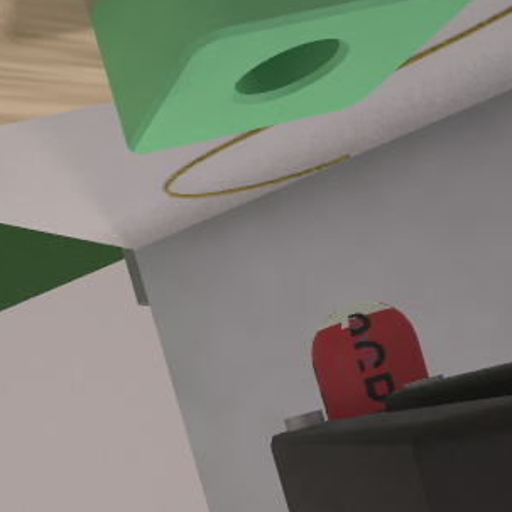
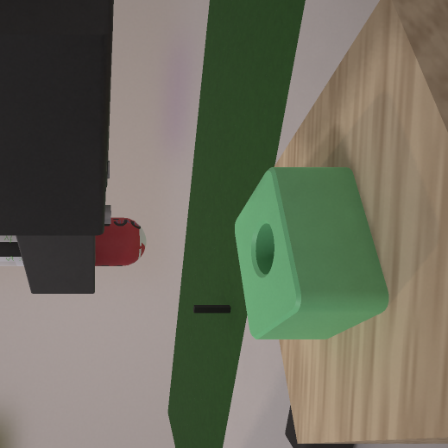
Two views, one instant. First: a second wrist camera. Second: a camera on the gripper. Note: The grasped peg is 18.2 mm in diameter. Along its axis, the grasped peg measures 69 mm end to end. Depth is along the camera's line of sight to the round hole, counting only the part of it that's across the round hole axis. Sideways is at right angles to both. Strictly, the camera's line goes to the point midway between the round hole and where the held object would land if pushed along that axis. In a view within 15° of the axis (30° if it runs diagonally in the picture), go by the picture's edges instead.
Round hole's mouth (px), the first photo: [288, 73]
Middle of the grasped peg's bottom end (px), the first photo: [350, 304]
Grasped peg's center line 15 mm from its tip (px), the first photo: [373, 384]
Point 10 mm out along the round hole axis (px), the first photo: [303, 126]
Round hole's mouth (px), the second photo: [261, 248]
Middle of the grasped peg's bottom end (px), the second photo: [145, 241]
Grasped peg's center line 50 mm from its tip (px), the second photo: [11, 241]
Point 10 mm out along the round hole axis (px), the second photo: [235, 248]
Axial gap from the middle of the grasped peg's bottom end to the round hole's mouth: 43.7 mm
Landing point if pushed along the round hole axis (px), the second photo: [262, 241]
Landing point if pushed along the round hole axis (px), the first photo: [282, 70]
